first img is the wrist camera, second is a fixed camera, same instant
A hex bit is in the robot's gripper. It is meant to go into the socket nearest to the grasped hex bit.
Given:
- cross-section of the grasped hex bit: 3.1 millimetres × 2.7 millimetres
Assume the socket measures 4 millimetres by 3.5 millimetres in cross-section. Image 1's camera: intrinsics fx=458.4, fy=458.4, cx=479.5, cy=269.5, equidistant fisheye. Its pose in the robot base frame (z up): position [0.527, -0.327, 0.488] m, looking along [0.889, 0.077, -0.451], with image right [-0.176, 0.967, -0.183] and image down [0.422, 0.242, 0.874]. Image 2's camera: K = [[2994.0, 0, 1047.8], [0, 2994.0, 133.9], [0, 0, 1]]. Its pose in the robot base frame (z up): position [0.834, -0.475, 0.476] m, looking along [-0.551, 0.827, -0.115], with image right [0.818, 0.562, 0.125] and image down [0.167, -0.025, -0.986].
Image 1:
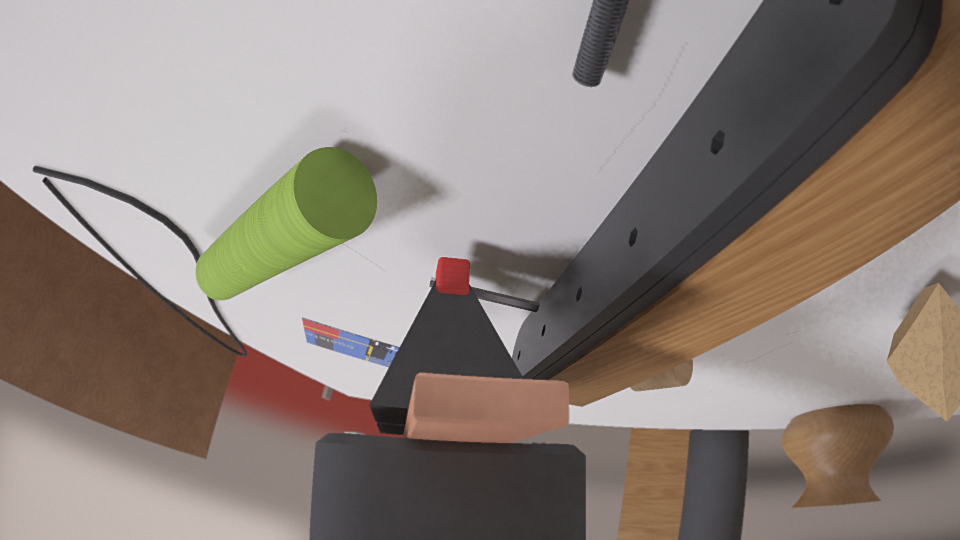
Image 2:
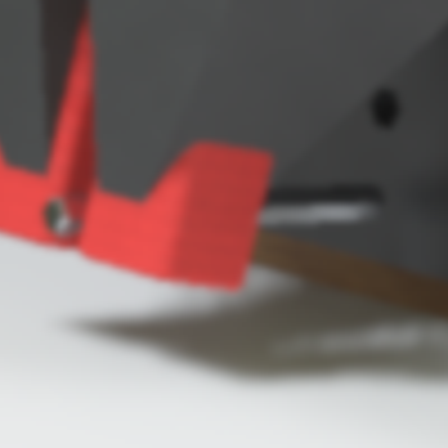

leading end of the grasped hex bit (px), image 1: (538, 307)
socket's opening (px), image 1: (543, 330)
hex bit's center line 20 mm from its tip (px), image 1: (472, 292)
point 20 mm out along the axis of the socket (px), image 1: (476, 314)
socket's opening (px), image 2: (385, 108)
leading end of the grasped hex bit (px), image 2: (374, 200)
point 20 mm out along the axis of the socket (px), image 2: (198, 112)
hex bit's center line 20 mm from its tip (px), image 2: (186, 209)
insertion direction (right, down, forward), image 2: [0.56, -0.03, 0.83]
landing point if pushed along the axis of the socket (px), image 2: (393, 199)
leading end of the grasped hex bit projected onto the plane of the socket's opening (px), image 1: (544, 309)

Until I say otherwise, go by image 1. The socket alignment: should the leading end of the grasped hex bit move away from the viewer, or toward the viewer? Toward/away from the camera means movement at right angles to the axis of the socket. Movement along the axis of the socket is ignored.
toward

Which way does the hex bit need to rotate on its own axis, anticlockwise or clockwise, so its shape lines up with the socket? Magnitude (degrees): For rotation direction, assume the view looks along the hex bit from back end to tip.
Hard to tell from this view: probably between 4.0° clockwise and 32.0° anticlockwise. A closer look or another angle would help.

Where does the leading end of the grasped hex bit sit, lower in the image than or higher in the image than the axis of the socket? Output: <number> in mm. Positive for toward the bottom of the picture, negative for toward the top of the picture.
-6

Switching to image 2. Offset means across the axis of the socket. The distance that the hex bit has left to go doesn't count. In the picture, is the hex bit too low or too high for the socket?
It's too low in the picture.

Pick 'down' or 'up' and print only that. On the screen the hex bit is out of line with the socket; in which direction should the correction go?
up
